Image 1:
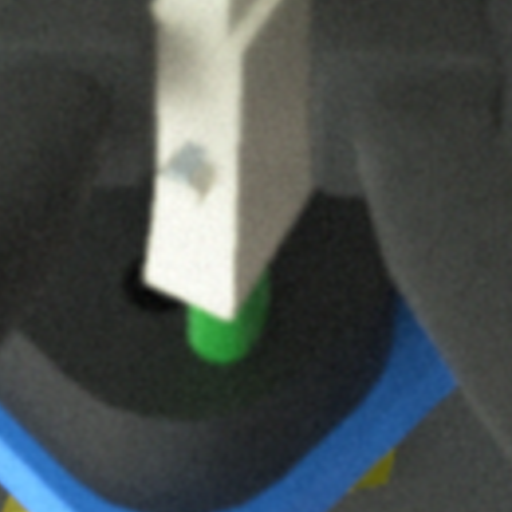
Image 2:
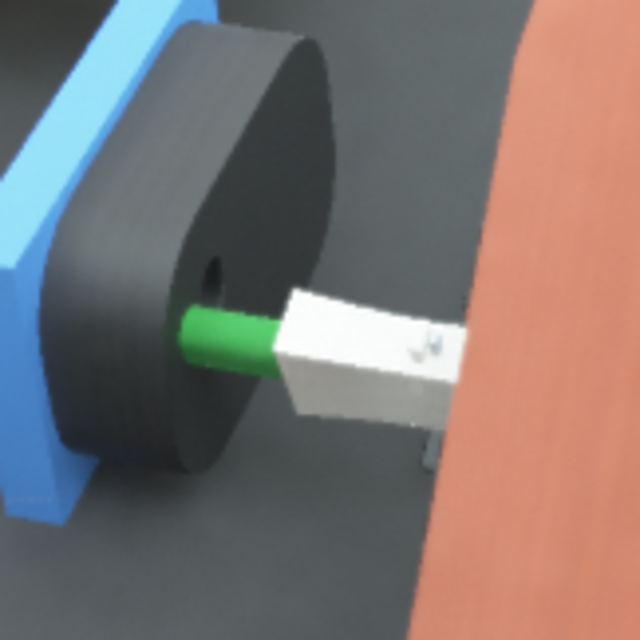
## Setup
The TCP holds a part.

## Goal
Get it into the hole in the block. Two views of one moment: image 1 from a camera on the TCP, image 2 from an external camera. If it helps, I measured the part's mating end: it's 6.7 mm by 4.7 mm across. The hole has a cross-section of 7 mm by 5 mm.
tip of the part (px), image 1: [228, 325]
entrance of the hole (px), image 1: [168, 274]
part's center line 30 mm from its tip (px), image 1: [238, 49]
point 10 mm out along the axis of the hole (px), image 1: [168, 189]
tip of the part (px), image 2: [190, 334]
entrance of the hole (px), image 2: [212, 291]
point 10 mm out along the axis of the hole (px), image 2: [308, 307]
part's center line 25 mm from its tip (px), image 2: [436, 377]
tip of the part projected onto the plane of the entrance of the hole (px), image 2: [189, 334]
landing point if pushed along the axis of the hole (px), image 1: [228, 326]
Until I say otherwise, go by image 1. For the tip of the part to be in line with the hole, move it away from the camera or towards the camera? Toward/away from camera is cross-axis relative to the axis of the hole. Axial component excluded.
away
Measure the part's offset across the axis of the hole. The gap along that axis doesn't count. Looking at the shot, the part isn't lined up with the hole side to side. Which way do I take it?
Left
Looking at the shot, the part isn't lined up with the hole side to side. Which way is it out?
Right
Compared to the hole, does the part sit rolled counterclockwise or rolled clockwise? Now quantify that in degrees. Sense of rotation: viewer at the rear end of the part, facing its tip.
counterclockwise, 17°
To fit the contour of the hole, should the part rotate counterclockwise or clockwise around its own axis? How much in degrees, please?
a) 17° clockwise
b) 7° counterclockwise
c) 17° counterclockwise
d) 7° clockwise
a
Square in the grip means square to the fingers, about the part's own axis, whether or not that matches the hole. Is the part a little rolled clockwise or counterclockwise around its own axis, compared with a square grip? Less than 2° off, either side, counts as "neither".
clockwise
